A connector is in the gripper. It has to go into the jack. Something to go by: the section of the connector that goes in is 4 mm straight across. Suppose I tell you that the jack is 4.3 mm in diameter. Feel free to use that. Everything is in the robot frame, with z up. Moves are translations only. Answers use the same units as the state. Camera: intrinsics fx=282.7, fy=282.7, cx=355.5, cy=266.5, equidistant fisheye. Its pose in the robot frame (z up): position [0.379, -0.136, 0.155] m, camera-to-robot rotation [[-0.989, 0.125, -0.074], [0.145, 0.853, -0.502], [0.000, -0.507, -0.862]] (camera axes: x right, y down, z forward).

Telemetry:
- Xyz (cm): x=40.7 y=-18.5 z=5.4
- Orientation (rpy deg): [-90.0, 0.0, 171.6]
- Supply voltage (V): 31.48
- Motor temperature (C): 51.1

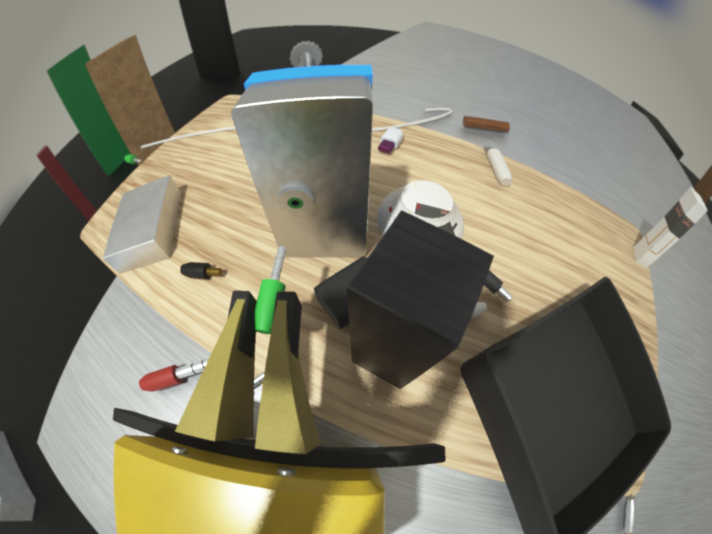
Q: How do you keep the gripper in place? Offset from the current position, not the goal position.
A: x=0.0 y=0.0 z=0.0
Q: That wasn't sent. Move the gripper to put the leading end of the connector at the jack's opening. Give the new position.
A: x=40.0 y=-21.0 z=5.5
